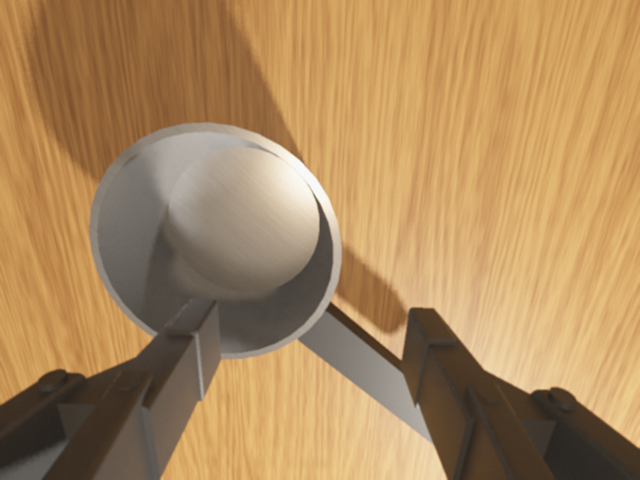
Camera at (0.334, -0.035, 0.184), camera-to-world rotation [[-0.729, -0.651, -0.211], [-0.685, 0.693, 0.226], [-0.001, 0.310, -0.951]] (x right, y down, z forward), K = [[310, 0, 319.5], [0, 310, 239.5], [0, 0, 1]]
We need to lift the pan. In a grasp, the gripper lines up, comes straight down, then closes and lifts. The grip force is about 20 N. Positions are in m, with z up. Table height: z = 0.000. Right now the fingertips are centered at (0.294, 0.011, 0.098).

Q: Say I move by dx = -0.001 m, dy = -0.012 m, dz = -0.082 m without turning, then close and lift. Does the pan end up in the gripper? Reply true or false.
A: true

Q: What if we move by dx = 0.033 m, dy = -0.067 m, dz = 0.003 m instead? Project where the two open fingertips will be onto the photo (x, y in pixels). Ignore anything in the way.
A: (277, 88) and (519, 99)

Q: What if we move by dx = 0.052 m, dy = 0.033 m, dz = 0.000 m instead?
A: (24, 300) and (216, 307)

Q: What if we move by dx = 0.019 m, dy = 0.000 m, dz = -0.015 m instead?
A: (189, 275) and (357, 281)

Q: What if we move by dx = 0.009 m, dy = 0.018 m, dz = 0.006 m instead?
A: (154, 361) and (346, 368)
